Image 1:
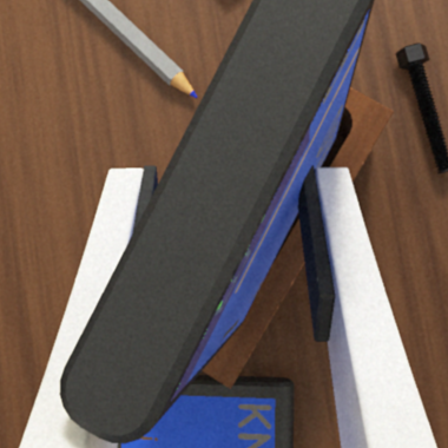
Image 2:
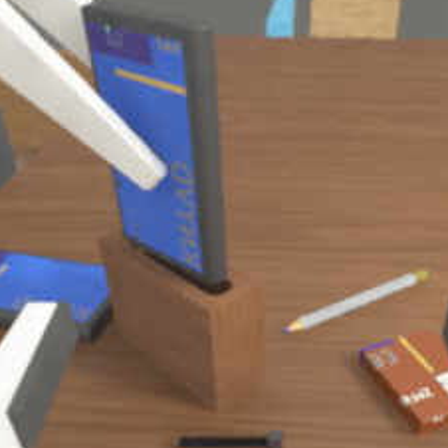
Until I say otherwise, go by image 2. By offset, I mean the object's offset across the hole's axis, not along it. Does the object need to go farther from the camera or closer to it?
Closer to the camera, by 2.6 mm.

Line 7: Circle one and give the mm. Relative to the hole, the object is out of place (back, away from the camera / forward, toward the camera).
Back, away from the camera, 2.6 mm

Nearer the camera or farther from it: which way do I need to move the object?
Nearer the camera.

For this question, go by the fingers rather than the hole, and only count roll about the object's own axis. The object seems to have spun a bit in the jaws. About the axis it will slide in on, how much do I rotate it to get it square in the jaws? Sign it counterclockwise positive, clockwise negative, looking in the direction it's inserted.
27.5°

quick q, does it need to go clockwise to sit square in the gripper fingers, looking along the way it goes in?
no

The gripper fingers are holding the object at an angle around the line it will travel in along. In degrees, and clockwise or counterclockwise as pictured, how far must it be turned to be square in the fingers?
27.5 degrees, counterclockwise

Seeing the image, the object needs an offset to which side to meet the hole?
The right

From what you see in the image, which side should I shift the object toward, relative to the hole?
The right

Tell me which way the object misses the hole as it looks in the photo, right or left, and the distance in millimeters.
Left, 2.1 millimeters

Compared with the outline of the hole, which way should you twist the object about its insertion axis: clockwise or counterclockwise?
Twist it clockwise.

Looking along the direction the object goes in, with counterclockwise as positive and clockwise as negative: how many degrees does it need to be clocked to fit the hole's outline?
-3.8°

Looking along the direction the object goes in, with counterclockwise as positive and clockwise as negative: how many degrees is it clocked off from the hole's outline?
3.8°
